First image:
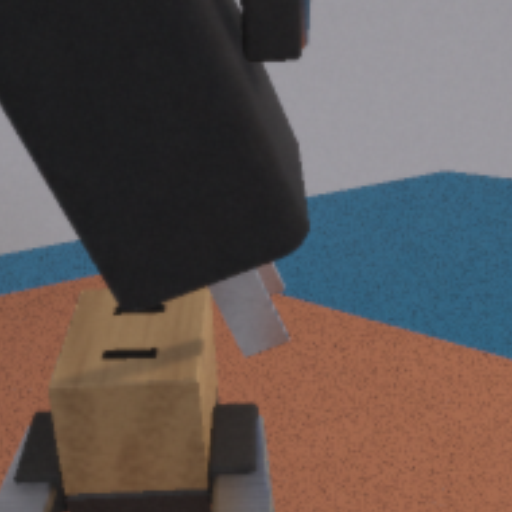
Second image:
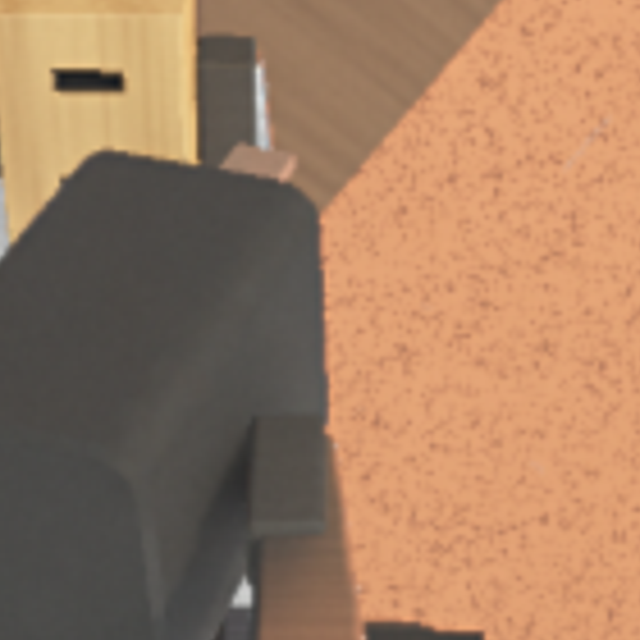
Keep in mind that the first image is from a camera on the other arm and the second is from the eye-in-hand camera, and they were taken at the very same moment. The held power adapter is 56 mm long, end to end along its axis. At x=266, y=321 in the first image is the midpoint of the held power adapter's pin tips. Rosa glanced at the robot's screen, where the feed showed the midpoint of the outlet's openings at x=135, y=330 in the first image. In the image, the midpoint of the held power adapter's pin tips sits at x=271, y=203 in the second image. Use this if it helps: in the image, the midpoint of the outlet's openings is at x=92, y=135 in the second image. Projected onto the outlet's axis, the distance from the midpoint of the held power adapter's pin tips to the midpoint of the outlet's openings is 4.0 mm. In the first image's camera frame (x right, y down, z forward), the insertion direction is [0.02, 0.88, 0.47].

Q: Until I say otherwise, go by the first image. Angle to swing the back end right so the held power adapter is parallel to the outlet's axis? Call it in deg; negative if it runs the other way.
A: 20

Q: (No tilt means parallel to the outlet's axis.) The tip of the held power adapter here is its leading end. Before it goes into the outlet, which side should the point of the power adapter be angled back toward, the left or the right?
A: It should be angled back toward the left.

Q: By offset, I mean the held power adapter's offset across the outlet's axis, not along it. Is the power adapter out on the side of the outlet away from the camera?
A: No

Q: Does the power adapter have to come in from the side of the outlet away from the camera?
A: No

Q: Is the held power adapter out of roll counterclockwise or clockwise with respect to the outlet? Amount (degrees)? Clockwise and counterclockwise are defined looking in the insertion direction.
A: Counterclockwise, 2 degrees

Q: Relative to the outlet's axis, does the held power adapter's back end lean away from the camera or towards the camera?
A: Towards

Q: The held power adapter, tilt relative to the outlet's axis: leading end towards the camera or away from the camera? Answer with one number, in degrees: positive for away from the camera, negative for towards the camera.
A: 3
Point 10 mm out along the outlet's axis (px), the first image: x=127, y=267
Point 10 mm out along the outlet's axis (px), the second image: x=81, y=182
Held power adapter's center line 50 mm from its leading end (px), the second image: x=55, y=522
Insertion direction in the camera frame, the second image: [-0.03, -0.52, 0.85]
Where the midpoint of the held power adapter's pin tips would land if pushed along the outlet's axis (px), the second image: x=272, y=184
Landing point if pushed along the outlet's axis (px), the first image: x=267, y=346

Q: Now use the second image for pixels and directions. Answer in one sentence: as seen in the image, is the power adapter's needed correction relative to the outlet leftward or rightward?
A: Its needed correction is leftward.

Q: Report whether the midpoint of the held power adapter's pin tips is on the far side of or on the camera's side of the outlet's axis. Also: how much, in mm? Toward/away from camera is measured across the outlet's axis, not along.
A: Far side, 3.0 mm

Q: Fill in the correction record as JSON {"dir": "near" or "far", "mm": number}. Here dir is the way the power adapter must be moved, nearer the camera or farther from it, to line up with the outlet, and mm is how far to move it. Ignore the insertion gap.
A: {"dir": "near", "mm": 3.0}
